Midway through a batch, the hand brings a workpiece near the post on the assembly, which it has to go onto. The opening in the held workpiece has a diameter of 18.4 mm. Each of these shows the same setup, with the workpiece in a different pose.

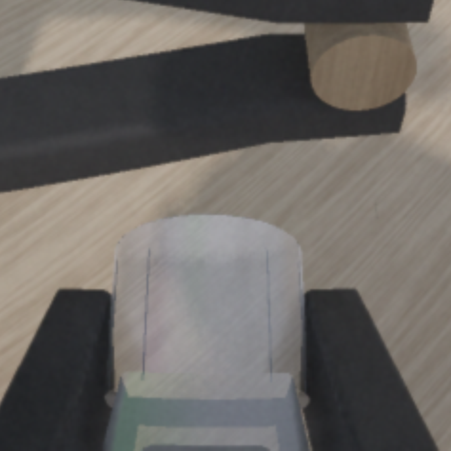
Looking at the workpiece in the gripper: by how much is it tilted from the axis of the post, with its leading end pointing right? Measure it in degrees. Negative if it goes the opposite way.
1
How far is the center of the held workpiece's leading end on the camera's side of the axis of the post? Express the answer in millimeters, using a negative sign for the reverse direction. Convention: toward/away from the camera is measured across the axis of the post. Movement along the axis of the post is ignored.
-13.4
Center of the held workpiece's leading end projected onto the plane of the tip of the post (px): (208, 142)

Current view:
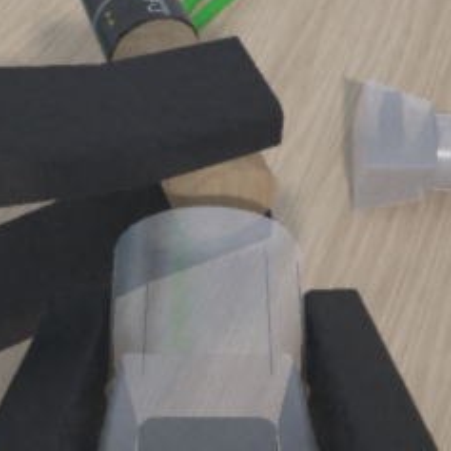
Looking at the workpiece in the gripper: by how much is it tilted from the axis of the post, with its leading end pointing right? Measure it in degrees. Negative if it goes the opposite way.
21
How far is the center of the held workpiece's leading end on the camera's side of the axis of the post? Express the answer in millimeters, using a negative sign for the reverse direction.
-0.2
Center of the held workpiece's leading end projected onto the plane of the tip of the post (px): (192, 224)

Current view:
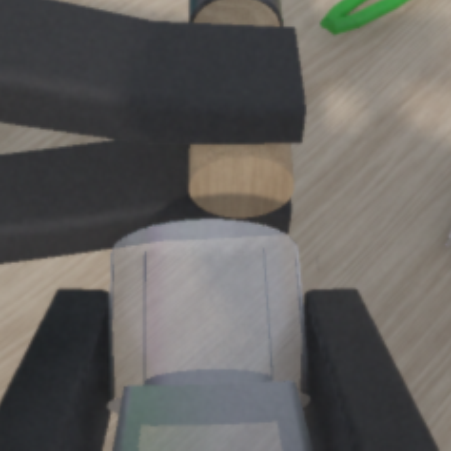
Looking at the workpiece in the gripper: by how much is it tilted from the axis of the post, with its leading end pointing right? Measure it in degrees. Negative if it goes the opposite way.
-1
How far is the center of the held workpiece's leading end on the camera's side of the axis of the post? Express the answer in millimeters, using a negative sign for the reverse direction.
-0.3
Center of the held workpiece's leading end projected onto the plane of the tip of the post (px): (204, 190)
